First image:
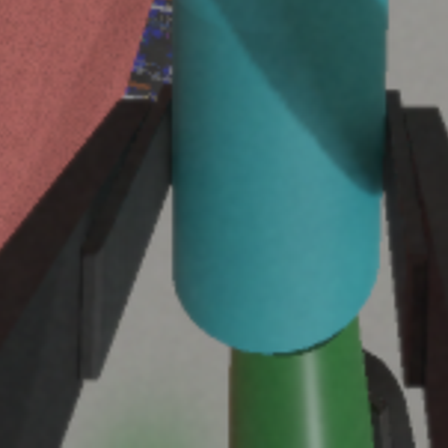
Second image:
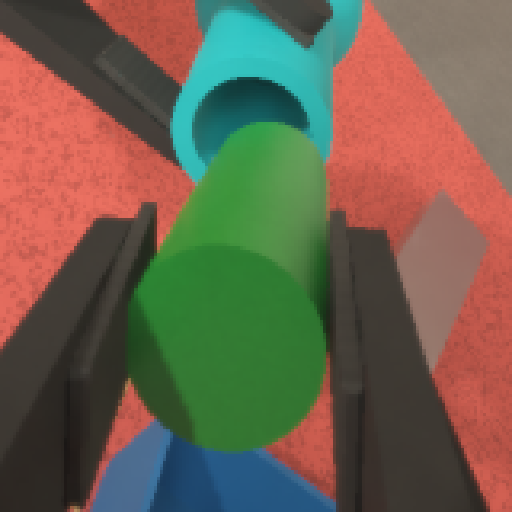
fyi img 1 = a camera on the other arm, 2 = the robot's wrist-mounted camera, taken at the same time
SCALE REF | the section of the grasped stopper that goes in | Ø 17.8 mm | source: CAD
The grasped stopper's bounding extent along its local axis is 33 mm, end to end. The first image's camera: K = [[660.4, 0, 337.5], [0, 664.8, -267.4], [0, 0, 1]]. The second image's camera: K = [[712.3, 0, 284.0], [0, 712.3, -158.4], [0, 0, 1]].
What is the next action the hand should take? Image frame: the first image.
Swing the grasped stopper's rear end 4.3° left and 7.2° away from the camera, pivoting on its leading end. Move the grasped stopper 2.1 mm left and 3.2 mm towards the camera. Then guide it straight in.
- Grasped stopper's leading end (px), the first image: (293, 298)
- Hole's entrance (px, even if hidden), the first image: (277, 247)
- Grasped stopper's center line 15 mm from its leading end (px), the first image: (299, 421)
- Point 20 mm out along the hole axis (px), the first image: (274, 399)
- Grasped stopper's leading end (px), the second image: (269, 178)
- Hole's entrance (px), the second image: (251, 133)
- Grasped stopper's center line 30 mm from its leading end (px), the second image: (228, 329)
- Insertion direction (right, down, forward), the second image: [0.07, -0.14, 0.99]
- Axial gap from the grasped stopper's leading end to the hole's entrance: 10.0 mm
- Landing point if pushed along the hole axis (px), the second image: (275, 137)
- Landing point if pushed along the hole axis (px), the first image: (294, 224)

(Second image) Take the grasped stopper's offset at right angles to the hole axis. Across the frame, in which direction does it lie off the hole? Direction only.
right

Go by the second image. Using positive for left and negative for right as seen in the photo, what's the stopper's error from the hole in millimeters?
-3.8 mm
